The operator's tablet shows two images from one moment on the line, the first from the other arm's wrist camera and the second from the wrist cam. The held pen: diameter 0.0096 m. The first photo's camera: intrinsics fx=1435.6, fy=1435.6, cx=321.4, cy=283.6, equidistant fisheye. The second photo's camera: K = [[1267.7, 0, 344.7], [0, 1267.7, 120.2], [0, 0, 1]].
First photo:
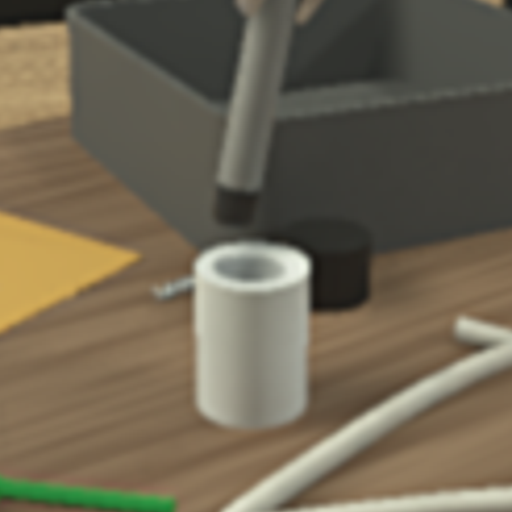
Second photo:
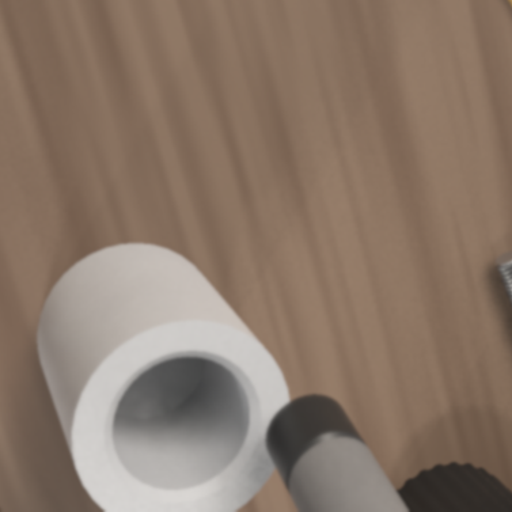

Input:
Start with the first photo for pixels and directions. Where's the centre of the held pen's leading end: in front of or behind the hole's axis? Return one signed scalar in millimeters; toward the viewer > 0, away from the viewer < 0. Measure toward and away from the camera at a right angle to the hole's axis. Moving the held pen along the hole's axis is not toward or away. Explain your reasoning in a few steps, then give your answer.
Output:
The first photo: leading end at [231, 223], hole at [252, 265]
The second photo: leading end at [303, 426], hole at [184, 427]
Let g be the gap along the axis, d the offset away from the first photo's camera, and s the offset to the right in the first photo
s ≈ -4.7 mm
In the first photo it looks 9.7 mm out along the axis: 0.91 g + 0.41 d = 9.7
In the second photo it looks 11.3 mm across the axis (right is positive): 0.7 d - 0.72 s = 11.3
Solving: g = 5.6 mm, d = 11.3 mm
=> -11.3
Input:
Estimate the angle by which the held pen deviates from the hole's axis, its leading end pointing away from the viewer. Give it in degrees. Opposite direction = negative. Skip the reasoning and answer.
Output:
-5
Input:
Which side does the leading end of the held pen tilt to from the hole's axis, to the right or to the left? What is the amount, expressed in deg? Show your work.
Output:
Leading end at [231, 223]
50 mm back along its center line: [273, 7]
If it were straight, that would be at [232, 7]
The difference has a component of 41.7 px to the right
At about 4.63 px/mm, that's 41.7 / 4.63 = 9.0 mm
Its back end leans asin(9.0 / 50) = 10° that way, so its leading end points to the left
=> 10° left
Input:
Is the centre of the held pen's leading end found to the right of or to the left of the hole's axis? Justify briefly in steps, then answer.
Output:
Leading end at [231, 223], hole at [252, 265]
Gap along the axis ≈ 5.6 mm
Pushed straight in, it lands at [231, 245]
Its miss has a component of 21.1 px to the left
Scale that way ≈ 4.46 px/mm
Offset = 21.1 / 4.46 = 4.7 mm
=> Left
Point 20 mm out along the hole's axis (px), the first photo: [252, 180]
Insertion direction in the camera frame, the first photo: [-0.03, 0.91, 0.42]
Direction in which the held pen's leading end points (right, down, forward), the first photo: [-0.20, 0.93, 0.31]
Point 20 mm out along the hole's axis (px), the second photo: [228, 505]
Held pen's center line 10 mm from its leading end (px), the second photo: [334, 480]
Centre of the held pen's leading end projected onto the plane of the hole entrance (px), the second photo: [288, 407]
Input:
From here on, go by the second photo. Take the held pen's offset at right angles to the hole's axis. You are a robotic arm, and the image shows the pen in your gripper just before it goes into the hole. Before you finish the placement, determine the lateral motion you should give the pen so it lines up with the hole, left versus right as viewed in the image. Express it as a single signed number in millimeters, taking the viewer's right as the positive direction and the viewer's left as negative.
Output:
-12.3 mm
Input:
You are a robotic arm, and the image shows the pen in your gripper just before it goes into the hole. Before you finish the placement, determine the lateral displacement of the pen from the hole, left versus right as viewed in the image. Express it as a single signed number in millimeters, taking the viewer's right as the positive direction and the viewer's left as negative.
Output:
+12.3 mm
